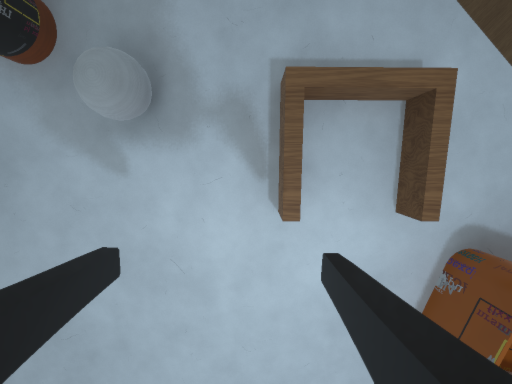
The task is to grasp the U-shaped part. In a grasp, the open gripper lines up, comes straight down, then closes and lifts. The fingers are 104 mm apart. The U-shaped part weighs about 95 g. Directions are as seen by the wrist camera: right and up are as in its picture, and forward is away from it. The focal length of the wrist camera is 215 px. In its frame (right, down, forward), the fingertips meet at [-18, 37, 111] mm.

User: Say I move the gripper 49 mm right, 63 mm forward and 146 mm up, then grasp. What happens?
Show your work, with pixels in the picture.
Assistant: Open fingertips: [230, 55] and [358, 59]
Their height above the table: 16 mm
Way in: clear.
Between the pads: nothing. They close 5 mm to the side of it.
Answer: The fingers miss it, and close on air.

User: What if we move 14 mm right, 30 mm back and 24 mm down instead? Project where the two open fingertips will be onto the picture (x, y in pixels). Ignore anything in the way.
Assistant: [104, 351] and [382, 357]

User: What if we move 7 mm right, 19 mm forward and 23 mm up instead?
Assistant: [151, 213] and [323, 217]

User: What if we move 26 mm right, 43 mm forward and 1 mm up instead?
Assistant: [194, 240] and [339, 244]

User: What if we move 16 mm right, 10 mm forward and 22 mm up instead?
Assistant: [160, 216] and [344, 221]
